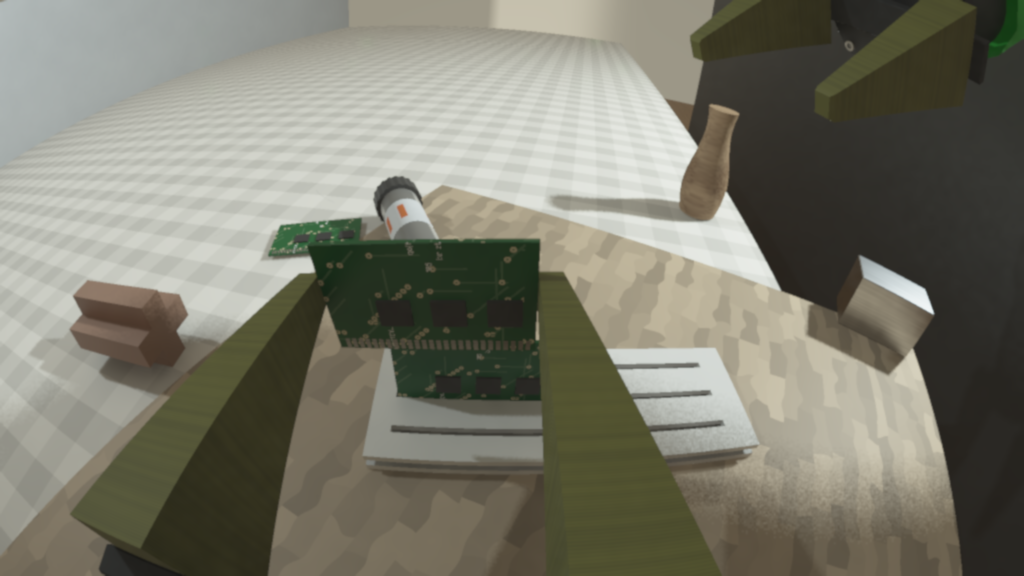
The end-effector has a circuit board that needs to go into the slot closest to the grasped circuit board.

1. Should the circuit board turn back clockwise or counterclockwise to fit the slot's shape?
counterclockwise
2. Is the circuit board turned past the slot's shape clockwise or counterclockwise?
clockwise
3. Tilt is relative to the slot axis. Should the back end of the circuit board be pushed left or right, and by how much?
Right, 4°
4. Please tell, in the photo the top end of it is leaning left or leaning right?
left
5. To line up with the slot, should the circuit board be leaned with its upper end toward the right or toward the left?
Its upper end should be leaned toward the right.
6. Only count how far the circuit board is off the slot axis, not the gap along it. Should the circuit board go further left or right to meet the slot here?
right
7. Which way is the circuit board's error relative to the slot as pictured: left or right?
Left
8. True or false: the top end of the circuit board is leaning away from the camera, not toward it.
False
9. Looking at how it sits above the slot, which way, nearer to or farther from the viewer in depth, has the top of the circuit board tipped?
Toward the viewer
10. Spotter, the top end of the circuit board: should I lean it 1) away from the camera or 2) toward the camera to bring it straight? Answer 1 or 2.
1
